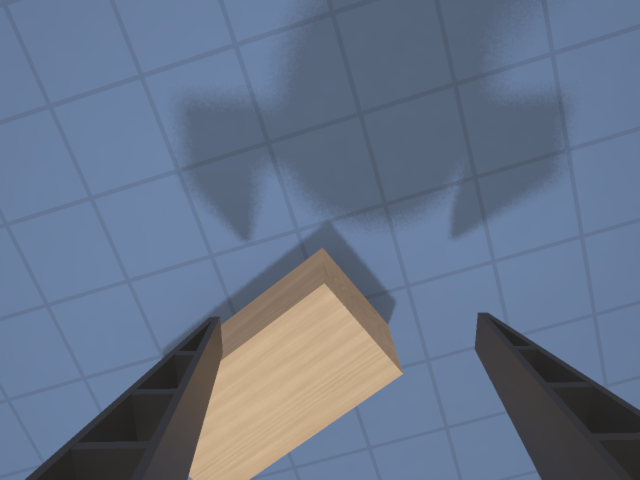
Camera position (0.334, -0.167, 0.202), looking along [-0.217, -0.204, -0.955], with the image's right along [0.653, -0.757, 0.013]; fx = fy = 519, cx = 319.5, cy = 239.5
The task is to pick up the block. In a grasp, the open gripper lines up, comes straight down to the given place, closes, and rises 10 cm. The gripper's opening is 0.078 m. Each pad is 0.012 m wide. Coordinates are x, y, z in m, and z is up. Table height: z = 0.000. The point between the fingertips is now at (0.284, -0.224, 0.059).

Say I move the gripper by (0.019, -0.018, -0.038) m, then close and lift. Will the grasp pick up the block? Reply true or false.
false
